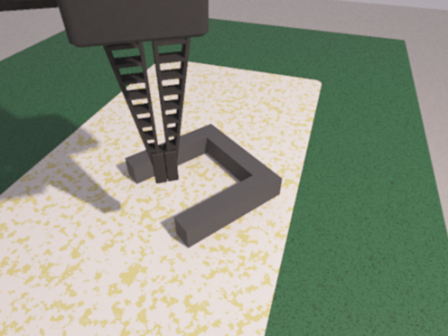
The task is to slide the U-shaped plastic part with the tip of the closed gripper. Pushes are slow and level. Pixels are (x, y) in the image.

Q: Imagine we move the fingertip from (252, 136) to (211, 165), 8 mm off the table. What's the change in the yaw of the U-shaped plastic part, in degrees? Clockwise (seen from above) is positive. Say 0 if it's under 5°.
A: -10
